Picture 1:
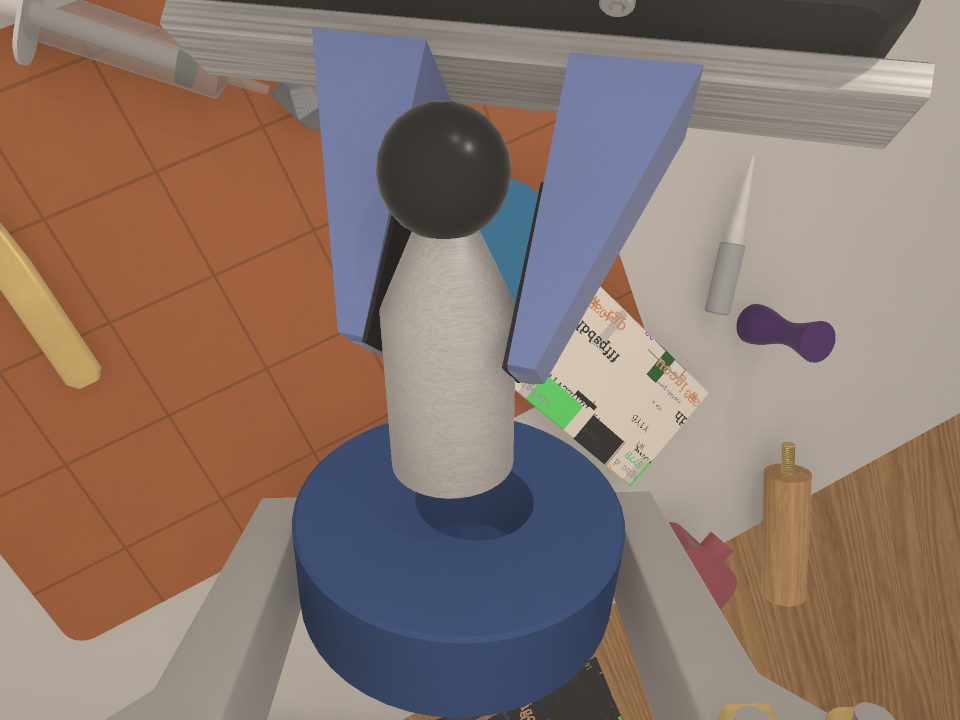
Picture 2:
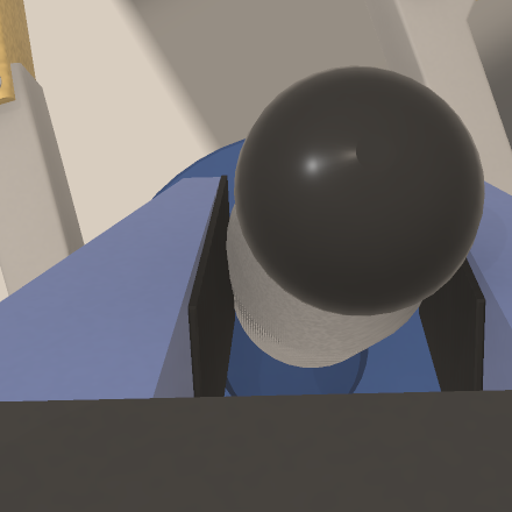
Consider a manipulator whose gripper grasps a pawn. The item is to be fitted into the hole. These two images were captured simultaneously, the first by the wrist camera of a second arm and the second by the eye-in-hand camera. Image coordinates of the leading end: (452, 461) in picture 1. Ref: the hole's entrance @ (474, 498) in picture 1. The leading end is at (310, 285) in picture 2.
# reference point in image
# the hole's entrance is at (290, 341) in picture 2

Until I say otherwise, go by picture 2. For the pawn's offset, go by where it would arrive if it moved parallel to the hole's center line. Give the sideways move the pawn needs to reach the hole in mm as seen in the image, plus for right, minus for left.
-2.7 mm
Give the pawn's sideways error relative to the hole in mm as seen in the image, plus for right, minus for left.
+2.7 mm
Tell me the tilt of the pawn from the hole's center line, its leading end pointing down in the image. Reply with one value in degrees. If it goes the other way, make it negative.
0
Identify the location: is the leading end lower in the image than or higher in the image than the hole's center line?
Higher
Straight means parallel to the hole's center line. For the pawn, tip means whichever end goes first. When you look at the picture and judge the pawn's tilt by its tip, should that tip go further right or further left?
The tip should go further right.
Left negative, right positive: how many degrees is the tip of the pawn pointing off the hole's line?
-3°
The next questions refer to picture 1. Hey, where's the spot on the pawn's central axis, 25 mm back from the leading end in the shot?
(448, 331)
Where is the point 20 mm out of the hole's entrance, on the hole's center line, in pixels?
(479, 409)
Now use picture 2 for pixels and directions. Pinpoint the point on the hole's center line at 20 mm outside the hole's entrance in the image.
(289, 327)
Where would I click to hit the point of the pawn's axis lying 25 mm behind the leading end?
(327, 249)
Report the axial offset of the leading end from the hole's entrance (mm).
12.4
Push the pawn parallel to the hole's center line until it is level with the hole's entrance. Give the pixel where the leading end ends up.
(309, 297)
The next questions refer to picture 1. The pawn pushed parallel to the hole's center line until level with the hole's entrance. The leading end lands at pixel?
(450, 515)
